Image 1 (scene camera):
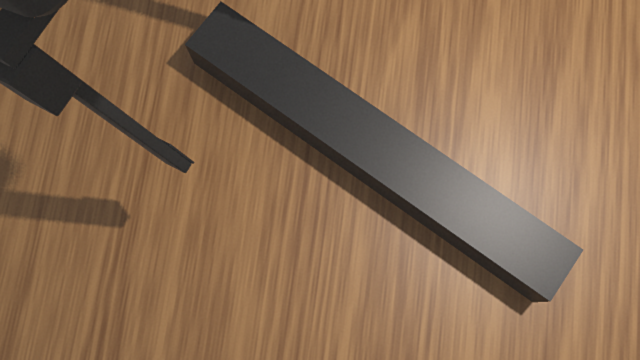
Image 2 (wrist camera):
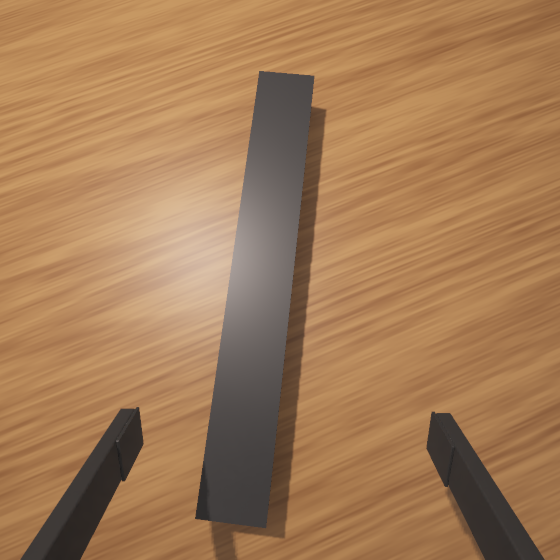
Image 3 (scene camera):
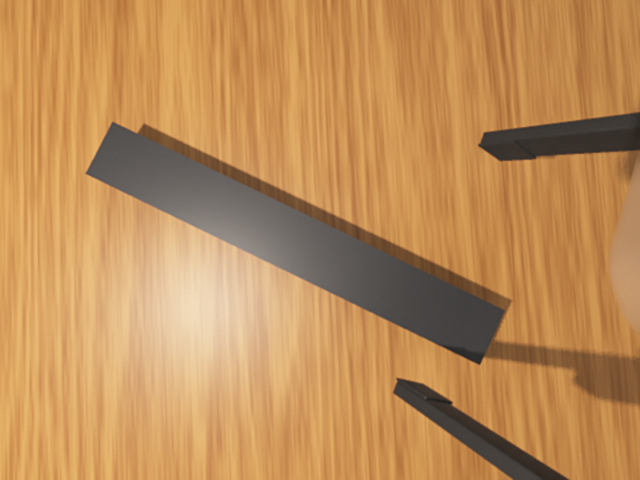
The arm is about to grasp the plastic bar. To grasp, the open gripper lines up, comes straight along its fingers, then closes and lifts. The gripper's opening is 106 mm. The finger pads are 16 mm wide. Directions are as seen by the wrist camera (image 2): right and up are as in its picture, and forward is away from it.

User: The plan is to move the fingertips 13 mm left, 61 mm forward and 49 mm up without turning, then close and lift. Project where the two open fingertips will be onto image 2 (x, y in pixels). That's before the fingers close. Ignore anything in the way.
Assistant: (159, 290) and (359, 292)

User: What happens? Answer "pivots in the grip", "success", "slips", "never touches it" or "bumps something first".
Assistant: success
